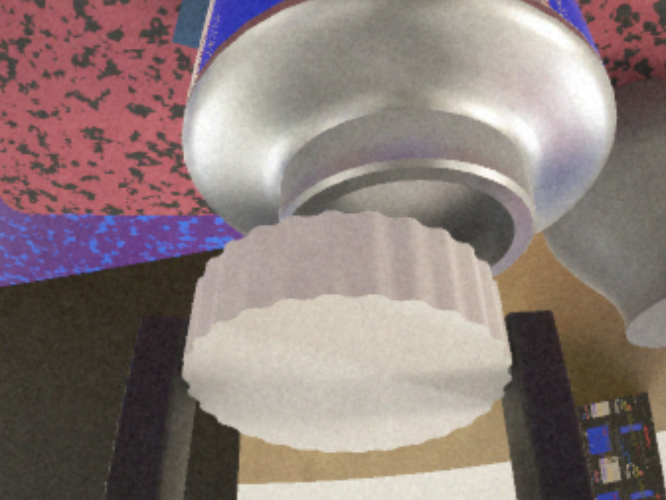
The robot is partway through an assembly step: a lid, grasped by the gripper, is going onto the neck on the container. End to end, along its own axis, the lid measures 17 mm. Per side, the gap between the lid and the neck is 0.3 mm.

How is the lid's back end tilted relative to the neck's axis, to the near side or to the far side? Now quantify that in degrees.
9.9 degrees to the near side

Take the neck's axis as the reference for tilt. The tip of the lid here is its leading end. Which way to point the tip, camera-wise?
Toward the camera.

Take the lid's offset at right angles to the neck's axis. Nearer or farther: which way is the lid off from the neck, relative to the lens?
Farther

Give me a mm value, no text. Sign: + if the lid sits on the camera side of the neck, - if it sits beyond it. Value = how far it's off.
-2.8

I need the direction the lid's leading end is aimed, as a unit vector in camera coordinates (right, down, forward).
[-0.01, -0.65, 0.76]

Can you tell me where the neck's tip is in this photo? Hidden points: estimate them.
(408, 245)

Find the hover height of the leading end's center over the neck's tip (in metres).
0.0141

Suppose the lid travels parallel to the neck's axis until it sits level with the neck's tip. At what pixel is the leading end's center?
(346, 254)

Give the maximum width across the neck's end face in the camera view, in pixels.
251

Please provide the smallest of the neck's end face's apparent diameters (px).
132

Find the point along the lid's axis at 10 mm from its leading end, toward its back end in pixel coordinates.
(347, 358)

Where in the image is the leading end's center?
(346, 315)

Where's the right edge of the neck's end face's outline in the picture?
(531, 237)
